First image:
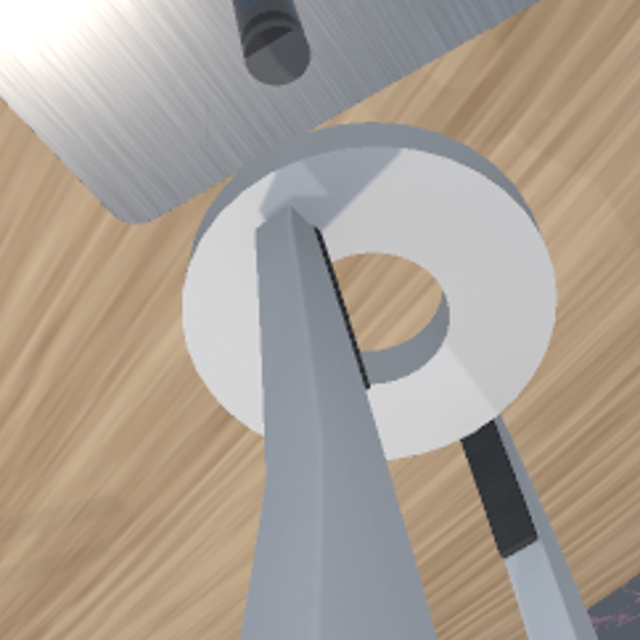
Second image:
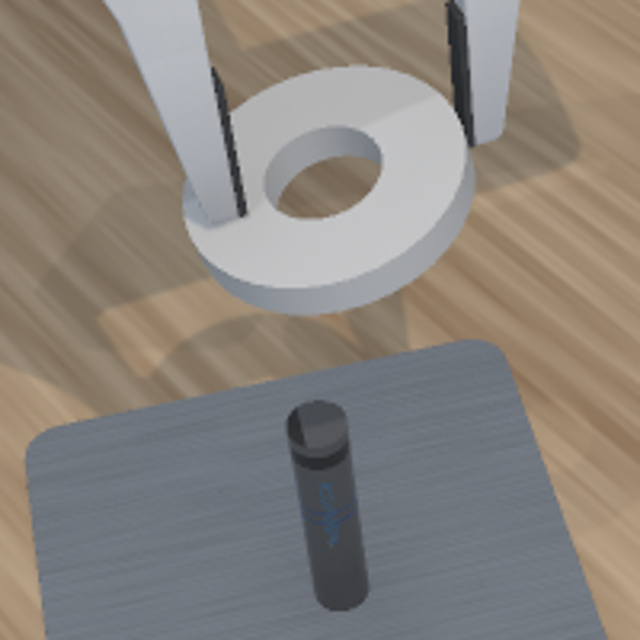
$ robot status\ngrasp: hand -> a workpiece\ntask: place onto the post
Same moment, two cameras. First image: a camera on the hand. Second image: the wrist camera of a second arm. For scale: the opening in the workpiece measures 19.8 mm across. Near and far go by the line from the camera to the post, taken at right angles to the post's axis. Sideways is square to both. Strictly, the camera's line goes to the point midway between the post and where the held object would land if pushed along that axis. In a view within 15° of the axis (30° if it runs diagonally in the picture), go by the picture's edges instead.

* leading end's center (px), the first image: (367, 289)
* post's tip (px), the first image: (277, 56)
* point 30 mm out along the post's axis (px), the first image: (302, 152)
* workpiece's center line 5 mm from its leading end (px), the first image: (369, 311)
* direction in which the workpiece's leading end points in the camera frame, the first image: [0.19, -0.56, 0.81]
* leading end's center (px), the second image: (334, 201)
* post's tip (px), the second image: (316, 423)
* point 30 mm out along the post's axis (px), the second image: (299, 312)
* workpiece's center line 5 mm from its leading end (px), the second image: (326, 181)
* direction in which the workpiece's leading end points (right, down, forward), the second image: [0.20, 0.58, 0.79]
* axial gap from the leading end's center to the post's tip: 52.7 mm
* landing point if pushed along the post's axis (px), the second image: (360, 408)
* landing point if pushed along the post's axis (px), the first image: (310, 88)
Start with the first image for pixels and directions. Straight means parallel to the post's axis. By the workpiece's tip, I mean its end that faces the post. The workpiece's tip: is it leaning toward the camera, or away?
away
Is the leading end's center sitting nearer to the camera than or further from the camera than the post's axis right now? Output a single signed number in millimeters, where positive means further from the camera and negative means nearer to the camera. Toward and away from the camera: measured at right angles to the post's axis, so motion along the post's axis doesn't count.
7.7
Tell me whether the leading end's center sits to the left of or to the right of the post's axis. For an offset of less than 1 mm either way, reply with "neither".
right
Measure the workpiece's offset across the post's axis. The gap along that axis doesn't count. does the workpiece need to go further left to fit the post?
yes
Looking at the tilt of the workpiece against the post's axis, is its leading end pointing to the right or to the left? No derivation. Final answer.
right
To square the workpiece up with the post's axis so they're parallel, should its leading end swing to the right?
no
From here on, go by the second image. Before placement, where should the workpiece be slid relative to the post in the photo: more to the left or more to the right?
It should be slid more to the left.
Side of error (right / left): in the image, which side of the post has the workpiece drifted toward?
Right
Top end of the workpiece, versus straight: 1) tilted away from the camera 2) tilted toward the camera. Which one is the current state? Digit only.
2
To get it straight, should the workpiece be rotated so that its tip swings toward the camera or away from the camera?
Toward the camera
